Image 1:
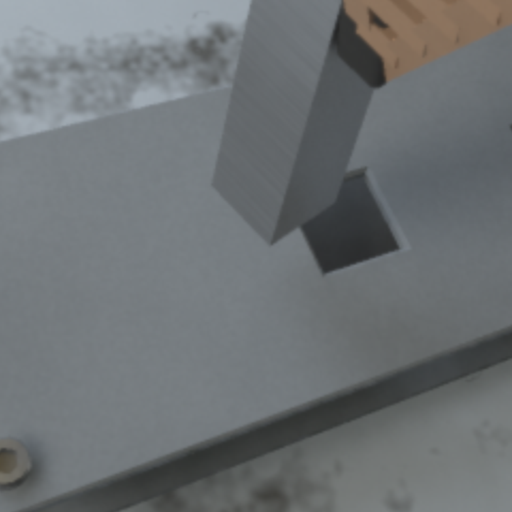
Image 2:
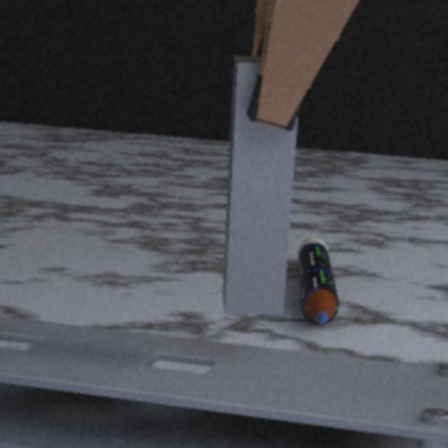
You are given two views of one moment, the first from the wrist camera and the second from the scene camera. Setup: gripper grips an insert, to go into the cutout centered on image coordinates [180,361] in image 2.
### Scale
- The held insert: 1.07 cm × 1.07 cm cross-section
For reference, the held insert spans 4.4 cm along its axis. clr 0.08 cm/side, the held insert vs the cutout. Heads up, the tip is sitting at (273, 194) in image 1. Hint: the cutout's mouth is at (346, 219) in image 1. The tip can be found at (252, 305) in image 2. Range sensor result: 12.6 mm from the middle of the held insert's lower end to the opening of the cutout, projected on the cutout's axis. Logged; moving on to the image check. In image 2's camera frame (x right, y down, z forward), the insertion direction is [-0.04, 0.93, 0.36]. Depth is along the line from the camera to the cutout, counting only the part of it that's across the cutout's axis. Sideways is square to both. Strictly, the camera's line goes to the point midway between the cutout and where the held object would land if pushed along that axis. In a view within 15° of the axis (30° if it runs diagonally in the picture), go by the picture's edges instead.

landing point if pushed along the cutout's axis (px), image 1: (253, 242)
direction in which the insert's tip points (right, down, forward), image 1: [-0.19, 0.66, 0.72]
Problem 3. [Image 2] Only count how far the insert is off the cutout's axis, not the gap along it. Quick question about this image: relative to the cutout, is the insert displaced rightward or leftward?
It's displaced rightward.
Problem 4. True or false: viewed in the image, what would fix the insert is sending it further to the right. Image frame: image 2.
False
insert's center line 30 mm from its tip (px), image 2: (262, 141)
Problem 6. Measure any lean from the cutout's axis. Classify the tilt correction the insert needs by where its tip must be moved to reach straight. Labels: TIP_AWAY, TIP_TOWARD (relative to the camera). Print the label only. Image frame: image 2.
TIP_TOWARD
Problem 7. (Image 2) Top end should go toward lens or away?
away
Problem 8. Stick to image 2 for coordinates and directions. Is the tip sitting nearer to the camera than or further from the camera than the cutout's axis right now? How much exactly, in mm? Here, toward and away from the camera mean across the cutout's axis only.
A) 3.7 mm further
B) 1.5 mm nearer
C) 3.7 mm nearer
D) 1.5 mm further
C
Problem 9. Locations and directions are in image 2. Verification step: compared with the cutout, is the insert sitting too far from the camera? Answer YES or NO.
NO
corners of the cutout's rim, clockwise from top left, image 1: (287, 193), (366, 170), (406, 246), (325, 272)
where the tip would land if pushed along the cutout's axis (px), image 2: (246, 370)
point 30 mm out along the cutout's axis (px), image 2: (191, 205)
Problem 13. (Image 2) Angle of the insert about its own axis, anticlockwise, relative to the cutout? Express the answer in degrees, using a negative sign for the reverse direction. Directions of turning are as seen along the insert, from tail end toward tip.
+17
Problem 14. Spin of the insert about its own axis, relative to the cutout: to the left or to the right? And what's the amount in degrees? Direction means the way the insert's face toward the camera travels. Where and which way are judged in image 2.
right, 17°
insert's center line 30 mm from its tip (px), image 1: (321, 23)
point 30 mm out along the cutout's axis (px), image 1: (411, 92)
